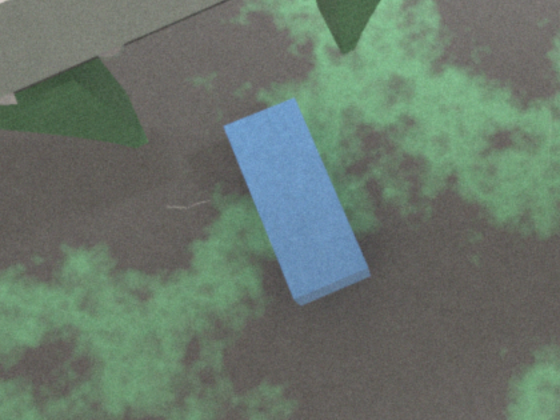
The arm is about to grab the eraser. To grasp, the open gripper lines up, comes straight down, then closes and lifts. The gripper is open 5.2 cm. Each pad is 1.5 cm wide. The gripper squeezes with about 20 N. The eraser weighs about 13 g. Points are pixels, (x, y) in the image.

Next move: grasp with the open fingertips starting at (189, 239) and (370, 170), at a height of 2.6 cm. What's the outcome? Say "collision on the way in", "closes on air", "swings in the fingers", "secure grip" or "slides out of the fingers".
closes on air
